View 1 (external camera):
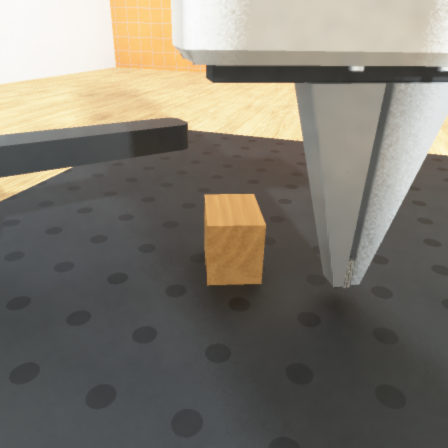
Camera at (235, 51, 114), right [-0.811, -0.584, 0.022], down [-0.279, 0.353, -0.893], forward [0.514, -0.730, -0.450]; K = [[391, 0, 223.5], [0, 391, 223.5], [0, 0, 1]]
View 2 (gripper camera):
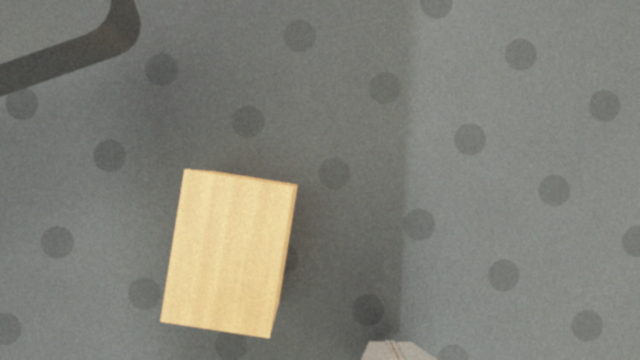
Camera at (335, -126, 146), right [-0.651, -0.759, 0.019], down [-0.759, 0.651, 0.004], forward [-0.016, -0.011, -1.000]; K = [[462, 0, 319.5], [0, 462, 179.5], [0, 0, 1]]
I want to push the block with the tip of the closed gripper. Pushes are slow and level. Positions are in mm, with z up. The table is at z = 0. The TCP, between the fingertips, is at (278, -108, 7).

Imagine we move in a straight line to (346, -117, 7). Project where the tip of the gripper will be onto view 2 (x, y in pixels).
(266, 170)

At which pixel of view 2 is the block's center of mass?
(237, 244)

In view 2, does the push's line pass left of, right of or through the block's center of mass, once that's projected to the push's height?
Right of it

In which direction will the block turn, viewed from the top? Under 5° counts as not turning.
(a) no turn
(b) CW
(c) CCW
c

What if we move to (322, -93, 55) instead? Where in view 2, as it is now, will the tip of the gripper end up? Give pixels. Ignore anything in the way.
(229, 338)
